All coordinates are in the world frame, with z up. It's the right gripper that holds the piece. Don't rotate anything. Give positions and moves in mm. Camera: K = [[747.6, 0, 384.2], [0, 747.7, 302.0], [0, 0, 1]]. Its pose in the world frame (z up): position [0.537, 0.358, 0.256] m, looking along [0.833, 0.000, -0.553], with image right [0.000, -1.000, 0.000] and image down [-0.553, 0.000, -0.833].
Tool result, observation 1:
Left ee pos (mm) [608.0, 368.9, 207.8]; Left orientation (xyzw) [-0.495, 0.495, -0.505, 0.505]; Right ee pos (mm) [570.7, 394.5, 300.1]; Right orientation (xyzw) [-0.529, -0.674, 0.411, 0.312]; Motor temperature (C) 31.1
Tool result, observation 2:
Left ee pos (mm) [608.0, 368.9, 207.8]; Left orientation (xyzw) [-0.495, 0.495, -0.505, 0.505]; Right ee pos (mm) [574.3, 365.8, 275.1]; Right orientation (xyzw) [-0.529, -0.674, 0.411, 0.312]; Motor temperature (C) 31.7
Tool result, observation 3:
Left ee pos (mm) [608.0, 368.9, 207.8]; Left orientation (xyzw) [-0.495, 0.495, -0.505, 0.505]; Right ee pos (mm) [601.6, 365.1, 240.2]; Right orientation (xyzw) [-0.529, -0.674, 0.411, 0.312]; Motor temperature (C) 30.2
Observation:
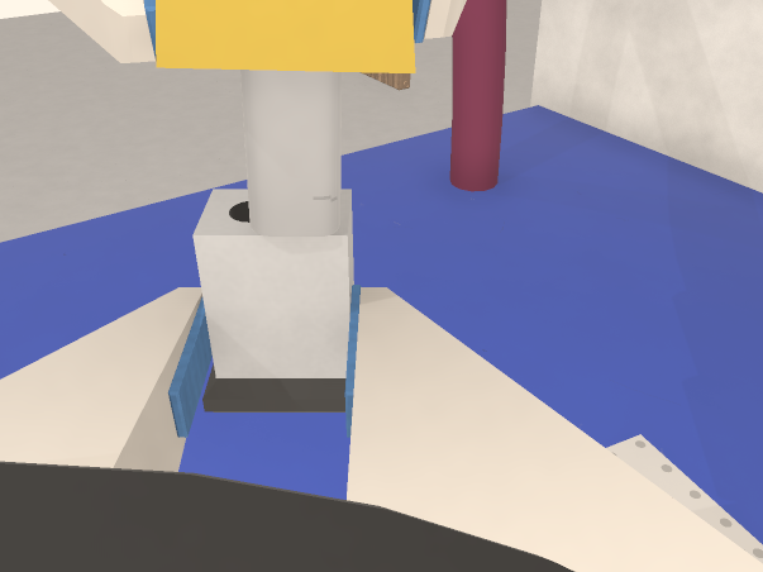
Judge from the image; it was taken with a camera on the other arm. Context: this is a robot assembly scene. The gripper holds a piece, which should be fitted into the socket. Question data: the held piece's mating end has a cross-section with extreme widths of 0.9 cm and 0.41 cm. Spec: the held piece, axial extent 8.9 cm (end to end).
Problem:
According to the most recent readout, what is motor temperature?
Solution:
30.2 C
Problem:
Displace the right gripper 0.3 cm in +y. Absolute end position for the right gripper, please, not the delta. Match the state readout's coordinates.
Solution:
[601.6, 368.1, 240.2]
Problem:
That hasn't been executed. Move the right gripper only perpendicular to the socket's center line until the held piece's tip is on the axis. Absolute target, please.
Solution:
[605.9, 367.5, 240.2]
